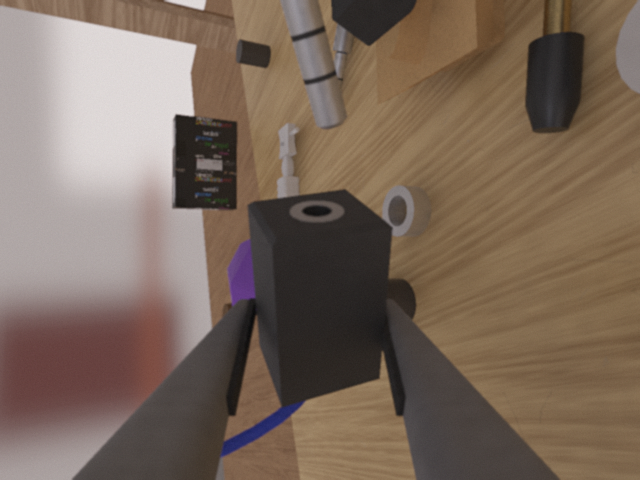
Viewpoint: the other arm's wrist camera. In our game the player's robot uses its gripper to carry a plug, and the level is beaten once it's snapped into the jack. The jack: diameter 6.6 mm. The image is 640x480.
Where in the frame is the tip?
[333, 125]
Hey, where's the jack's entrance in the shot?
[316, 210]
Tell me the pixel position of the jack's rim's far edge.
[317, 205]
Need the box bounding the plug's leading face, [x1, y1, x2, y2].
[322, 120, 343, 129]
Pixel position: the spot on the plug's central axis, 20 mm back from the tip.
[303, 15]
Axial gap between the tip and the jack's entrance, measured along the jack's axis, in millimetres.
18 mm
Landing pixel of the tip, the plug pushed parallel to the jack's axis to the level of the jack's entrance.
[332, 208]
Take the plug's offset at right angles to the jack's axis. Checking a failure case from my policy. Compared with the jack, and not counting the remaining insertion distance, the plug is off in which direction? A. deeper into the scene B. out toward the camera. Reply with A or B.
A
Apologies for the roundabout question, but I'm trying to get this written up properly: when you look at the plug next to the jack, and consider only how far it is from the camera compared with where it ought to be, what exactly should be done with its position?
Move it closer to the camera
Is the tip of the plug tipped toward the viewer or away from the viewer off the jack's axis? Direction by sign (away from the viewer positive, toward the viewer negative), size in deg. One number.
4
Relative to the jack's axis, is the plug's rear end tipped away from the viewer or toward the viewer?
Toward
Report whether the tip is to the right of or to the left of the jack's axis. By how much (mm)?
Right, 3 mm
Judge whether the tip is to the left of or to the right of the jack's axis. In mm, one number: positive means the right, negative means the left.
3
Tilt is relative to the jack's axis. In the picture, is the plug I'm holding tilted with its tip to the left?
No
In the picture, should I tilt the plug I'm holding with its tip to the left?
Yes
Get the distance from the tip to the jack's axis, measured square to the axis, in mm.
4 mm
